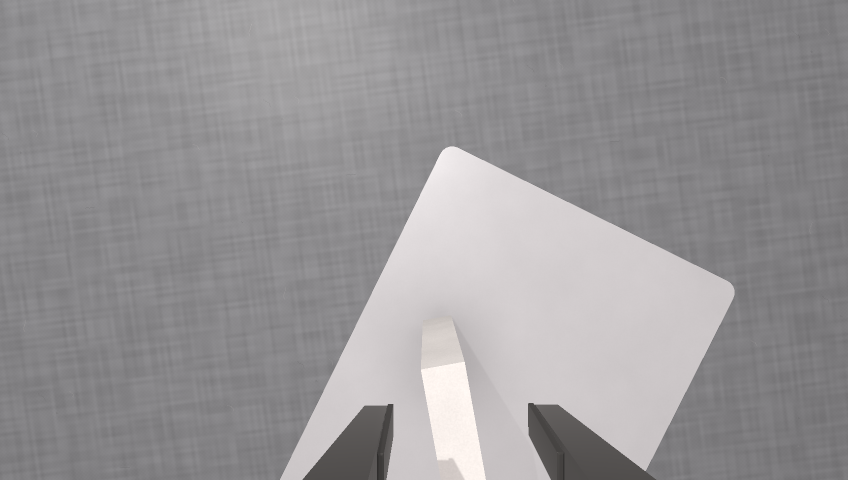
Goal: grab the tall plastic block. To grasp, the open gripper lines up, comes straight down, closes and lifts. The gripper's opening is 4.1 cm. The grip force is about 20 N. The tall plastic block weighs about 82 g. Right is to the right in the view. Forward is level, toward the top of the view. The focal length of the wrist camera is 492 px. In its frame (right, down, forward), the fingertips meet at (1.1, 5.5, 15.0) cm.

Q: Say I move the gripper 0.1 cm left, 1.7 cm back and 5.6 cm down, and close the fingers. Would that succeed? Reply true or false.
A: true
